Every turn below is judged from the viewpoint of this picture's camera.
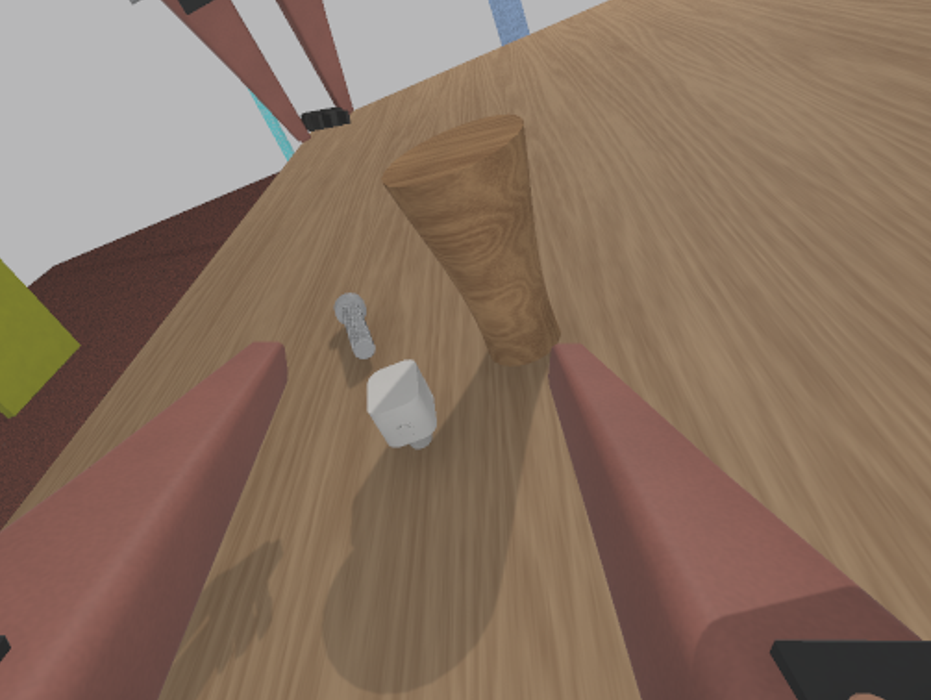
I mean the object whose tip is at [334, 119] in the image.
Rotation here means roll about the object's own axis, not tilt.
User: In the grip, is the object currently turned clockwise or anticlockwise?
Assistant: clockwise

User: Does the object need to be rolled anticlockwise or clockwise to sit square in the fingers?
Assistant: anticlockwise
